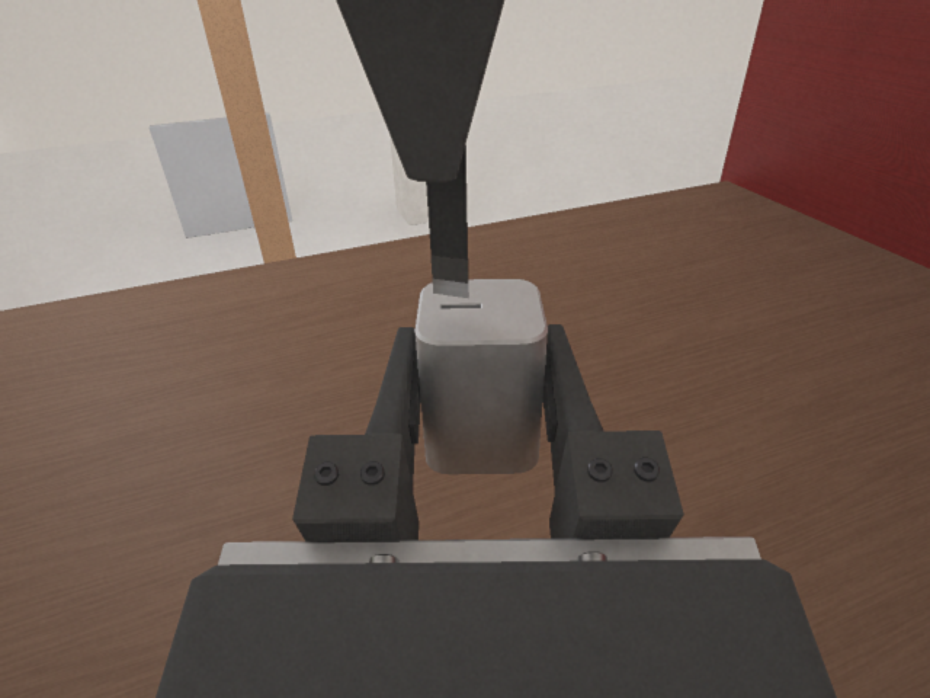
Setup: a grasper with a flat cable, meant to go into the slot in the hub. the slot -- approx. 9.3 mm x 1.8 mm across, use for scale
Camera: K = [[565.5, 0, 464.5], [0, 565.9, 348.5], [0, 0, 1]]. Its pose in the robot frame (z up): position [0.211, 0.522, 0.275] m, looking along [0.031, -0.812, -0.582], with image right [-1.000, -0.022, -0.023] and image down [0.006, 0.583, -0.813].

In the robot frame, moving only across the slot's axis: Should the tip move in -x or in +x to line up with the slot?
-x
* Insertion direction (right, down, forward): [0.02, 0.83, 0.55]
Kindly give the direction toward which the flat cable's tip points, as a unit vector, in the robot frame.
[0.00, -0.09, -1.00]
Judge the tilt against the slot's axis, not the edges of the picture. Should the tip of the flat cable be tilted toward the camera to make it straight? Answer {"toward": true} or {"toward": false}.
{"toward": true}
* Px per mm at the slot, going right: 4.3
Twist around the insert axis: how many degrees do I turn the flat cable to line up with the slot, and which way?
16°, counterclockwise
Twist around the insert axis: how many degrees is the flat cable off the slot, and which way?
16°, clockwise
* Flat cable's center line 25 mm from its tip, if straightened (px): (446, 184)
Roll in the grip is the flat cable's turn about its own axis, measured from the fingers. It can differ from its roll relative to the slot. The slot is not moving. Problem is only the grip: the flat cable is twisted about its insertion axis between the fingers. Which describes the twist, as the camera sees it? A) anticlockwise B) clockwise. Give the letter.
B
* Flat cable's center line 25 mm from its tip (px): (446, 190)
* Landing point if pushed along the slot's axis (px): (451, 312)
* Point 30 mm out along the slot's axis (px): (457, 177)
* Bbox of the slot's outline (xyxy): [440, 303, 481, 308]
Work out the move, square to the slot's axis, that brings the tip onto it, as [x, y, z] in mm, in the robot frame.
[-2.0, -3.0, -0.1]
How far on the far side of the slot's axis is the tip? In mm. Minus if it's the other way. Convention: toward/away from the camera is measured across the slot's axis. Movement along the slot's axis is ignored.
-2.9
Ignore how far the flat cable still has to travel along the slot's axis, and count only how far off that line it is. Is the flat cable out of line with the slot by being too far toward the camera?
Yes
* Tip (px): (451, 295)
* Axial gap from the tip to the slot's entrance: 4.5 mm
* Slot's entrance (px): (461, 305)
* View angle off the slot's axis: 61°
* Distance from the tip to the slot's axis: 3.6 mm
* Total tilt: 7°
